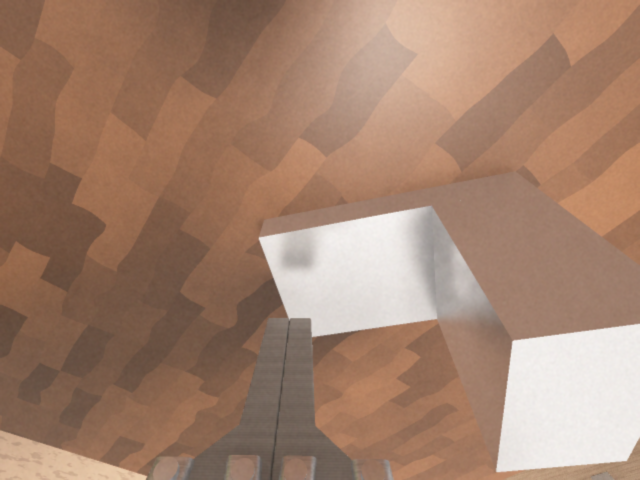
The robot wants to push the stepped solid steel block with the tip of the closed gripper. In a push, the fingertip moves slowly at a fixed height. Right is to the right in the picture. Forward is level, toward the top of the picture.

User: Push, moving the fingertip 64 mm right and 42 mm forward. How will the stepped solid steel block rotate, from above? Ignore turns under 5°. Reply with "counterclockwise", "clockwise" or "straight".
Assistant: clockwise
